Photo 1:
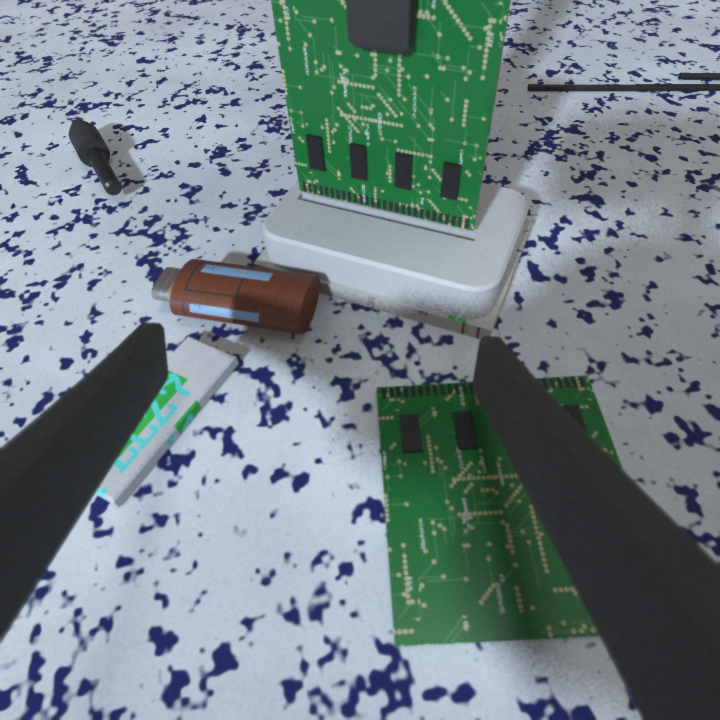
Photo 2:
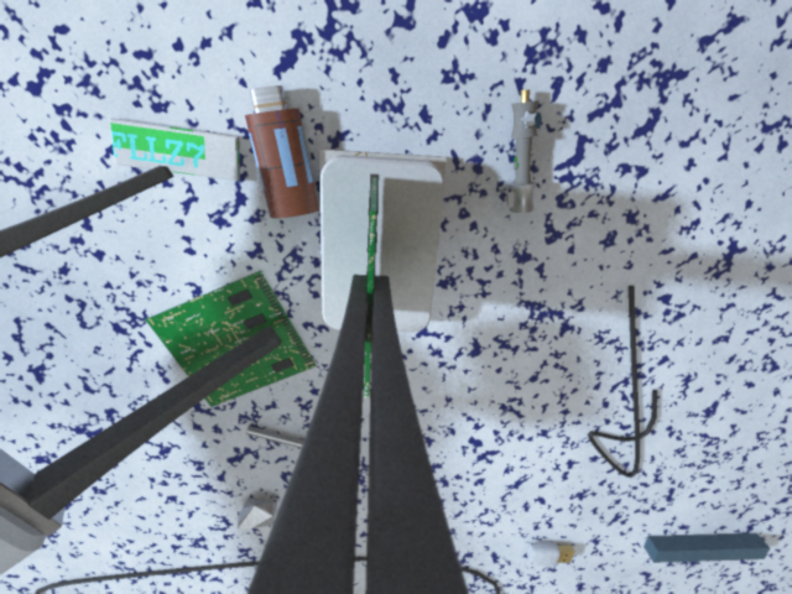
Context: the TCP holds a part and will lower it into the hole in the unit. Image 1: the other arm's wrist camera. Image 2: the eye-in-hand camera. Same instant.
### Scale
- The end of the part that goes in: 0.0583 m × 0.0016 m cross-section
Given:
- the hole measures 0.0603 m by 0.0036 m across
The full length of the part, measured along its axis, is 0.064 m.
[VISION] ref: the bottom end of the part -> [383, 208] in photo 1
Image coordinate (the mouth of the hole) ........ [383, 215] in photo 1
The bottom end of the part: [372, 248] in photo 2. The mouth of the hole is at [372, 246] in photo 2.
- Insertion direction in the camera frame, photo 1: [0.04, 0.61, 0.79]
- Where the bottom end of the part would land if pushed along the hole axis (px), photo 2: [372, 246]
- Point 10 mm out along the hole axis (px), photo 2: [371, 253]
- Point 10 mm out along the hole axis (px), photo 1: [383, 188]
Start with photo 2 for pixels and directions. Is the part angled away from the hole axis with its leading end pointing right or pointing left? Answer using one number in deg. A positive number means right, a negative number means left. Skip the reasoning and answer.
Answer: 0
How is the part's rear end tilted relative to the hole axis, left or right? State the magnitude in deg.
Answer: 0 degrees
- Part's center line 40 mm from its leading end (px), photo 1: [382, 77]
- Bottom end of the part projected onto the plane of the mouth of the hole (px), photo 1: [383, 215]
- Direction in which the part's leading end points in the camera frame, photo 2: [-0.05, -0.40, 0.91]
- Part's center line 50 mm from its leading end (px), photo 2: [370, 294]
